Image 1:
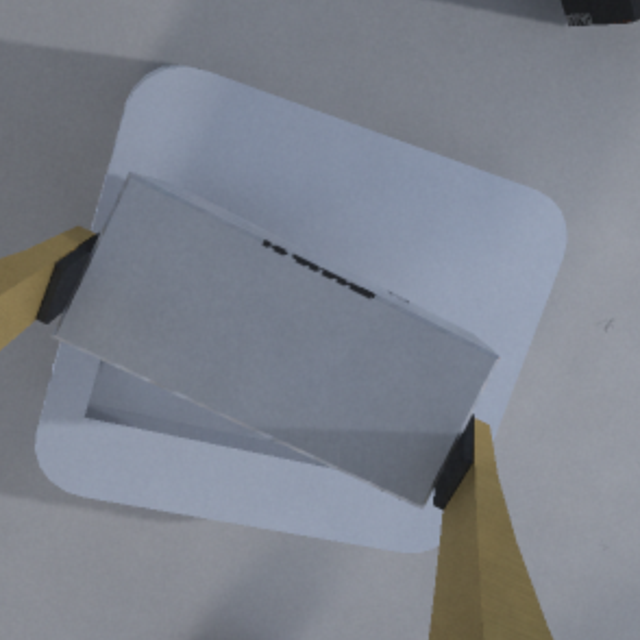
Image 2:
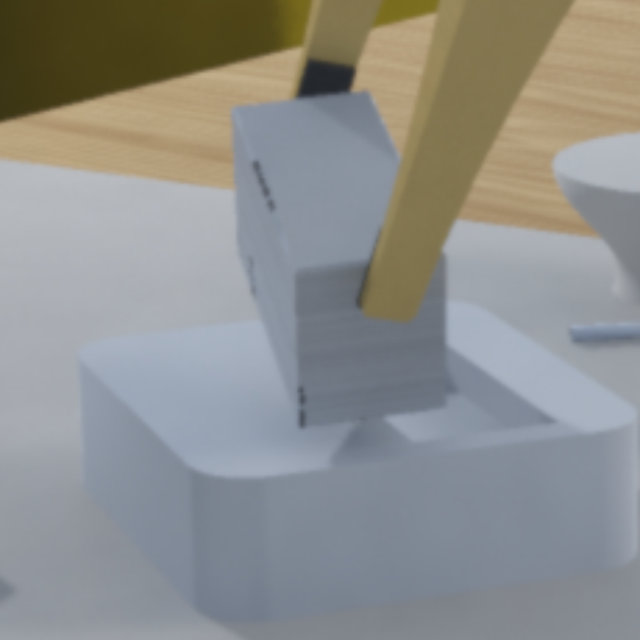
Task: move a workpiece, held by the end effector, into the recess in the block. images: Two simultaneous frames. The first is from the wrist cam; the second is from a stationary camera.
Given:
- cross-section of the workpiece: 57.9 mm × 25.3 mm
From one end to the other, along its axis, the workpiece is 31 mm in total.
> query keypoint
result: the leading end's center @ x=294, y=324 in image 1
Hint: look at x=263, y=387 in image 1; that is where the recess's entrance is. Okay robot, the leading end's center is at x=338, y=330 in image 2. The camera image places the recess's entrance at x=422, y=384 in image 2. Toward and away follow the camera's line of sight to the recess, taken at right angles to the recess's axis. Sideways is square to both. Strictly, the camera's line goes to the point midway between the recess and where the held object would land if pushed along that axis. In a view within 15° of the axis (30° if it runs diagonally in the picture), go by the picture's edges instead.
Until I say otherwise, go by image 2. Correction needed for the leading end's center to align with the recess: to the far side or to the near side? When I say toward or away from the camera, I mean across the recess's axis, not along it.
far side
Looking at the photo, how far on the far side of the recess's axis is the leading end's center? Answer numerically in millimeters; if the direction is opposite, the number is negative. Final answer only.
-7
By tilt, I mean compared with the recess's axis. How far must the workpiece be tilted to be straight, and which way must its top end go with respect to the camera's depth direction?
16 degrees, top end away from the camera
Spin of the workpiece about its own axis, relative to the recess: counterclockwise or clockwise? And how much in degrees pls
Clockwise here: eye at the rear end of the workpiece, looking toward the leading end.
clockwise, 9 degrees
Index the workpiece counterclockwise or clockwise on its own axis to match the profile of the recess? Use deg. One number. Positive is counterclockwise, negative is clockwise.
+9
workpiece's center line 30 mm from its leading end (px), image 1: x=281, y=346
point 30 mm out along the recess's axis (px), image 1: x=288, y=449
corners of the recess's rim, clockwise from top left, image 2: x=296, y=348, x=430, y=332, x=558, y=422, x=413, y=442
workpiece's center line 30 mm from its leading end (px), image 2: x=334, y=182
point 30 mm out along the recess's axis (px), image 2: x=420, y=221
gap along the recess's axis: 12 mm
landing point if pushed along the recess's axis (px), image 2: x=339, y=396
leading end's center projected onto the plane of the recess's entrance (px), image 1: x=283, y=307
